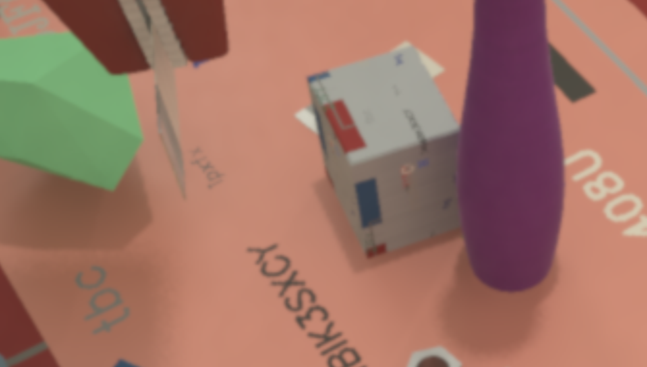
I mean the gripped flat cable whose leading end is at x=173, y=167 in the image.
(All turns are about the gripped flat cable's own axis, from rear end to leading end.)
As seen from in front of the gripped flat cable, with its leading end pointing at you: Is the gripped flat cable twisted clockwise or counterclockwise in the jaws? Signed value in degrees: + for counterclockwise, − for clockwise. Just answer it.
-4
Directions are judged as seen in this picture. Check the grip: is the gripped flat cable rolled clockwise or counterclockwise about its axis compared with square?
clockwise
